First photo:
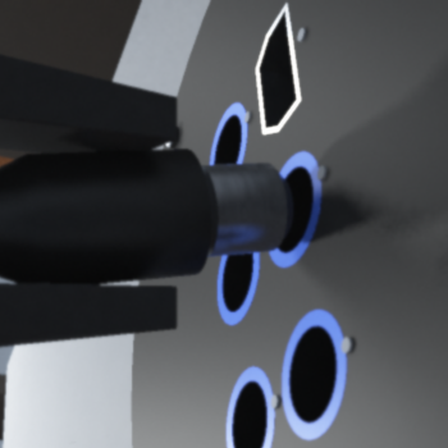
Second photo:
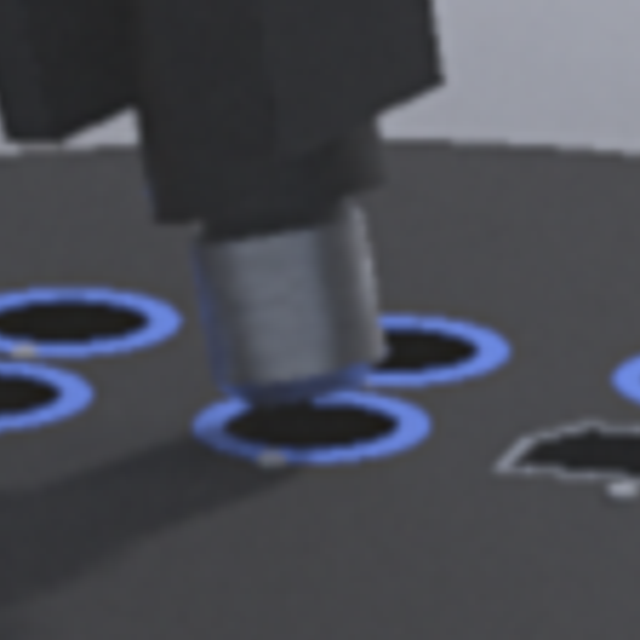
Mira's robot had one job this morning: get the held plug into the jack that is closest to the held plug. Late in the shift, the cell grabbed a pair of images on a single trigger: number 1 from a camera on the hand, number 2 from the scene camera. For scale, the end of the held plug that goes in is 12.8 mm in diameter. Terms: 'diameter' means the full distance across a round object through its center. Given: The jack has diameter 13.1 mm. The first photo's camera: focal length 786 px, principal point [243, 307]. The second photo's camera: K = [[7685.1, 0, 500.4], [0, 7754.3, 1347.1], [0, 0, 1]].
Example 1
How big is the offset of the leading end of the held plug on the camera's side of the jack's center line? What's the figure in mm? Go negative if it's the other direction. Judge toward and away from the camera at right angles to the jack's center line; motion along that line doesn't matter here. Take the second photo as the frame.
0.5
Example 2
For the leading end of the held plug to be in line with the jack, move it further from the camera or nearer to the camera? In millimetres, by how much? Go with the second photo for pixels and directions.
0.5 mm further
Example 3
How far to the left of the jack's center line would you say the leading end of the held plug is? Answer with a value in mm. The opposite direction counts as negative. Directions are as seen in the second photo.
0.6
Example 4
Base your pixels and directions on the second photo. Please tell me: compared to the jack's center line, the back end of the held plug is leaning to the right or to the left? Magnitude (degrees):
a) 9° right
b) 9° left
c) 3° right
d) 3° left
b
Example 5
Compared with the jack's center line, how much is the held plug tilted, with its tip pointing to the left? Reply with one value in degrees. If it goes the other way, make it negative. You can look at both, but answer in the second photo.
-9
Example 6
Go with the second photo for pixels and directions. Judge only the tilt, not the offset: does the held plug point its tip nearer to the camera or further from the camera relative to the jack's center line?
nearer
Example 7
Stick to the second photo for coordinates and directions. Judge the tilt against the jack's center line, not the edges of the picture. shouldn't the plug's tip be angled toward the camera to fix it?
no
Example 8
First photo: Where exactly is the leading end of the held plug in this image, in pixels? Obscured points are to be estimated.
[279, 206]
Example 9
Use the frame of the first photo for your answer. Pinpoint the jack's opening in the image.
[292, 209]
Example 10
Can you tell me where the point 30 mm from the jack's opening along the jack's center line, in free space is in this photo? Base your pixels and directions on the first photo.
[92, 169]
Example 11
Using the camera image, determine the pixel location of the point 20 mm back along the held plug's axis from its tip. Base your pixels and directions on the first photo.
[147, 215]
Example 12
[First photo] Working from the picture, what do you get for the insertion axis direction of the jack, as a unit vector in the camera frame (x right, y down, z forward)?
[0.91, 0.13, 0.40]
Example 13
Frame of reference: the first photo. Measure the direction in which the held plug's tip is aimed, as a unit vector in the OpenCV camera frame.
[0.92, -0.11, 0.38]
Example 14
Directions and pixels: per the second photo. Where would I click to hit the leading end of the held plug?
[303, 394]
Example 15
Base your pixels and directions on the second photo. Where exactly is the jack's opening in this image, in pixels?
[311, 425]
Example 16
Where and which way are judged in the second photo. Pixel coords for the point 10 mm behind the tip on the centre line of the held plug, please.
[280, 257]
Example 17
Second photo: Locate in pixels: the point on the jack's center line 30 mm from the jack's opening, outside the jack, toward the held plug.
[307, 18]
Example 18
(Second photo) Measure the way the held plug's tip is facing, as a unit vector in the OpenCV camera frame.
[0.16, 0.96, 0.23]
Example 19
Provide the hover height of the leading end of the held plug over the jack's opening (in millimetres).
2.5
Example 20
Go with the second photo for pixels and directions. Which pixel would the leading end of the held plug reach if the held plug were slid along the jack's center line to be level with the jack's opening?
[303, 428]
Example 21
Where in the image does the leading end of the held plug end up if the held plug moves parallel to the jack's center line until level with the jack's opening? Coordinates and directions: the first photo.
[294, 209]
